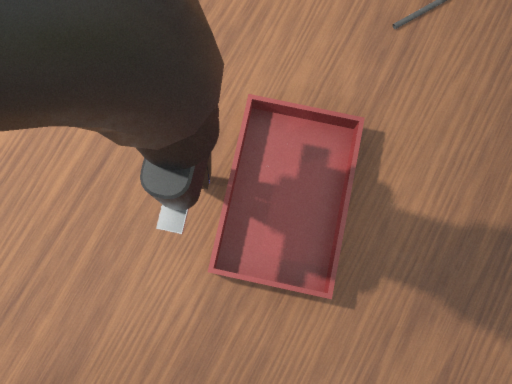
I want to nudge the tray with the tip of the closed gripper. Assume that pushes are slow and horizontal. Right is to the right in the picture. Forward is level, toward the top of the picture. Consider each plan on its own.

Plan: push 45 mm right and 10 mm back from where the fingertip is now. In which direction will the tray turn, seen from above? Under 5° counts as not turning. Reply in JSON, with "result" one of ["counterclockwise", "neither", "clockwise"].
{"result": "neither"}

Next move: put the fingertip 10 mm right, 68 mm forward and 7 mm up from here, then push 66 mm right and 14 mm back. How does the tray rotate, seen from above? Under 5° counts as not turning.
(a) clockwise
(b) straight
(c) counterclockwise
a

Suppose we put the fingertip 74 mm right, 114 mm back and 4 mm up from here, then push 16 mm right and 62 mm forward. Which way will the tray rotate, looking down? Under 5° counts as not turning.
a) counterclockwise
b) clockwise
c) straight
a

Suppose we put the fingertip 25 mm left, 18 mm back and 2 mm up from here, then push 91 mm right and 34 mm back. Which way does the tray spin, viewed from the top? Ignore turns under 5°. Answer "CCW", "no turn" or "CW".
CCW

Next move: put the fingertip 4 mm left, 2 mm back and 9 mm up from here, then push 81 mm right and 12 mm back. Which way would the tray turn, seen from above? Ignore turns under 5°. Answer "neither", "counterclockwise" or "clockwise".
neither

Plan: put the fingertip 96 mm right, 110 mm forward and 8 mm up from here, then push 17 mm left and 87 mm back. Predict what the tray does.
It slides along with almost no turn.

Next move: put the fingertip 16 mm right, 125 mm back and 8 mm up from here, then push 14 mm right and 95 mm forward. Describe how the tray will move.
It slides, and turns clockwise by about 15° (seen from above).

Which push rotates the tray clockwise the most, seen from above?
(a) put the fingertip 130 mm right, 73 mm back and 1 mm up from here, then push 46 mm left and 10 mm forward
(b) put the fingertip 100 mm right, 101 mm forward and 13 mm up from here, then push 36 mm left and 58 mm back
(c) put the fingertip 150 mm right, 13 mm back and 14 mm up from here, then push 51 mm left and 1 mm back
(a)
